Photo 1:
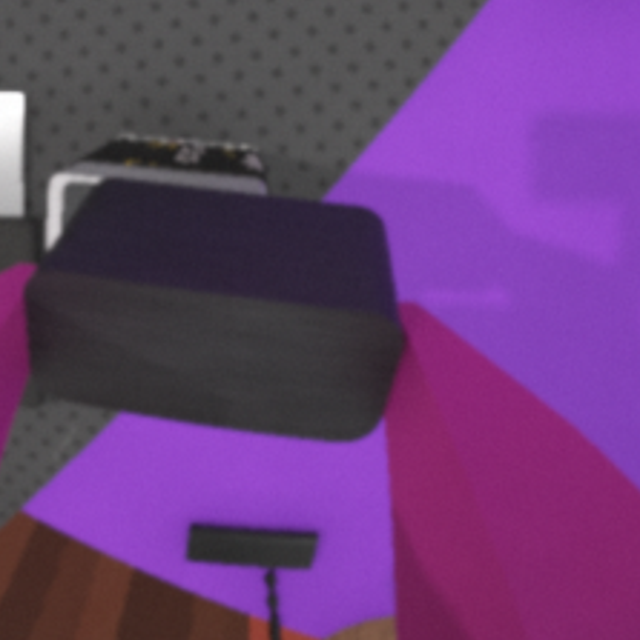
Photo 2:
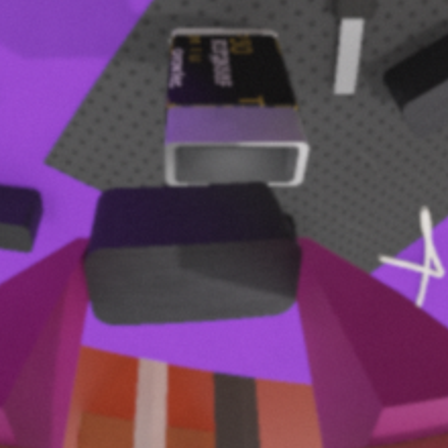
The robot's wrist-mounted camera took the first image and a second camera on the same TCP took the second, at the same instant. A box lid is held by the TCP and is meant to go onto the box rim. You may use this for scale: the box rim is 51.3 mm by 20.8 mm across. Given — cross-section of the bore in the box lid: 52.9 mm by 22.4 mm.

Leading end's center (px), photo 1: (231, 253)
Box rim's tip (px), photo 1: (155, 227)
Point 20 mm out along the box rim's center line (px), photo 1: (143, 249)
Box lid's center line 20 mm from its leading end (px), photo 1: (217, 313)
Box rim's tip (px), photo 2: (236, 165)
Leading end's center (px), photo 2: (186, 221)
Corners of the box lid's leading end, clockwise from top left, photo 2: (94, 188), (275, 179), (270, 249), (103, 258)
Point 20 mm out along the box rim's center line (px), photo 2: (240, 204)
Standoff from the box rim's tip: 25.1 mm
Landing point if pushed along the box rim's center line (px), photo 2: (187, 170)
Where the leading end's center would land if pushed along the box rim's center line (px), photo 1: (232, 224)
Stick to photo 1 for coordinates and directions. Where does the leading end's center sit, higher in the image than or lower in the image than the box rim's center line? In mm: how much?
Higher, 1.0 mm
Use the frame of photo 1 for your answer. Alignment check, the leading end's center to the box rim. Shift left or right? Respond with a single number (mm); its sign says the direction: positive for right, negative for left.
-17.9
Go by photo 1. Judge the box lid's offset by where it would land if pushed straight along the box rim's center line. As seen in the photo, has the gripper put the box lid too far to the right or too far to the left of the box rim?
It has put it too far to the right.
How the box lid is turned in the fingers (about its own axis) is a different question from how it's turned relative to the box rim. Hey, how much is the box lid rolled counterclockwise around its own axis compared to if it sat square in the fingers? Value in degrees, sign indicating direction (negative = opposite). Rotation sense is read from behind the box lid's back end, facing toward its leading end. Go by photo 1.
1
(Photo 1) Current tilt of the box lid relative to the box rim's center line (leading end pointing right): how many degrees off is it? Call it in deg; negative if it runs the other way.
6
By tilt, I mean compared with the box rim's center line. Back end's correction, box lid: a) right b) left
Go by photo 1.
a
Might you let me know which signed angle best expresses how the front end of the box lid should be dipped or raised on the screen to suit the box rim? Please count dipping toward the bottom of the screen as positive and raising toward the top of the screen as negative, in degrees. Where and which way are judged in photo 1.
+16°
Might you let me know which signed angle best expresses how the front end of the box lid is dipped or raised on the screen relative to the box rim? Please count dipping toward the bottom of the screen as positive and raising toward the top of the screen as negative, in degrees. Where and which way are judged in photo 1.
-16°
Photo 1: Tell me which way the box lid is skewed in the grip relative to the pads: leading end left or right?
Right
